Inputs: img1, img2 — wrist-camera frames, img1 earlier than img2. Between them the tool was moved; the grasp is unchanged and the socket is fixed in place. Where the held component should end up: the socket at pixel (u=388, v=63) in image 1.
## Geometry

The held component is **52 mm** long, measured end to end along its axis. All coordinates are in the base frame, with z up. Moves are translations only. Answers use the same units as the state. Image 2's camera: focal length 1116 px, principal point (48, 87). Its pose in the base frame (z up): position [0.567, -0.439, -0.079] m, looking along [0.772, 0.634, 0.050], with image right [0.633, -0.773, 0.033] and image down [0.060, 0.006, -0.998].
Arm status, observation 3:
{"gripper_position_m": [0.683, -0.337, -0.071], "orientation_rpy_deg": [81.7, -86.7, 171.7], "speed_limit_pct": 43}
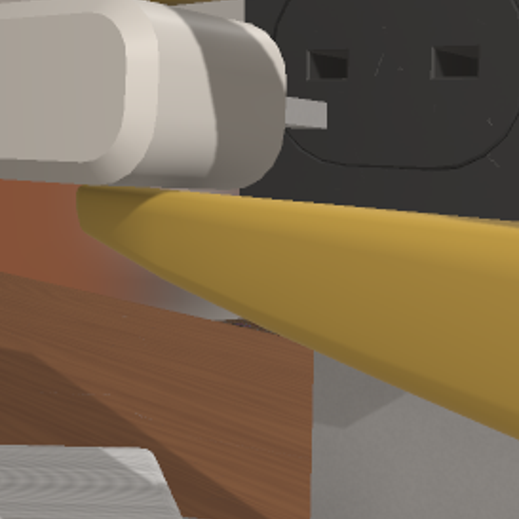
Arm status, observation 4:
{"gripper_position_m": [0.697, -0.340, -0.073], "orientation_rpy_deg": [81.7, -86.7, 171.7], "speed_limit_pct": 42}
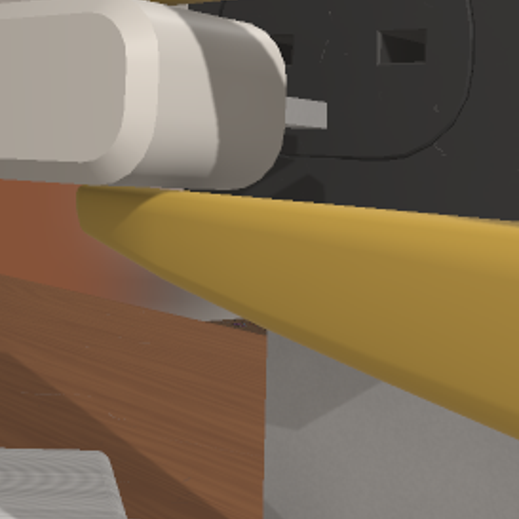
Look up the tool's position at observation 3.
[0.683, -0.337, -0.071]
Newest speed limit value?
42%
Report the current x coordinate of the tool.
0.697
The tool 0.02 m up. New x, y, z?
[0.697, -0.340, -0.053]
